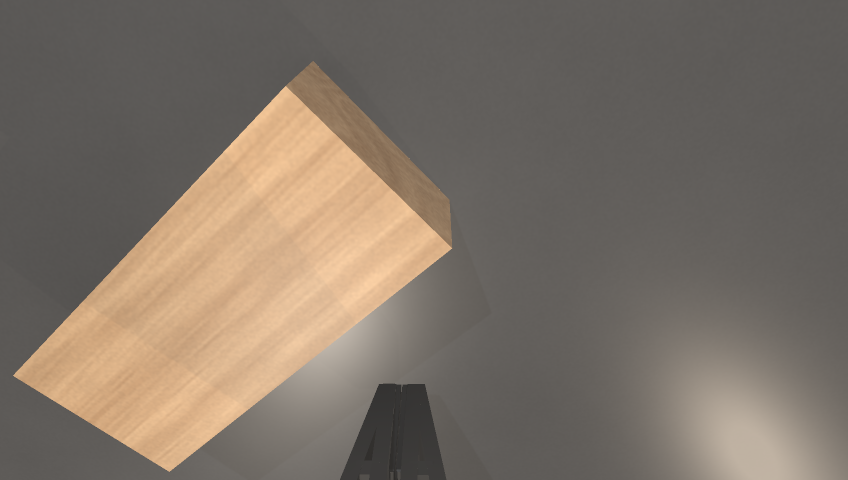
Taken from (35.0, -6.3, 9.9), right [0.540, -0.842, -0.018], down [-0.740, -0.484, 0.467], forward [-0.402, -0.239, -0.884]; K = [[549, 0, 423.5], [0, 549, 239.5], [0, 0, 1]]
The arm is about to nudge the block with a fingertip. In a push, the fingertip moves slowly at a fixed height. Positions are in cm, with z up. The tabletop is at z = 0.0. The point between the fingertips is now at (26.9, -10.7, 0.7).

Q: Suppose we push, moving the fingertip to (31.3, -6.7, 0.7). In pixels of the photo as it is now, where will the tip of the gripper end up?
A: (341, 161)

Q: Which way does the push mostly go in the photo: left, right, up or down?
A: up

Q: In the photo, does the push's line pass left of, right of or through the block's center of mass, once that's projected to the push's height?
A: Right of it

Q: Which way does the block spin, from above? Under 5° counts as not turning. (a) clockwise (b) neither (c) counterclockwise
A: c
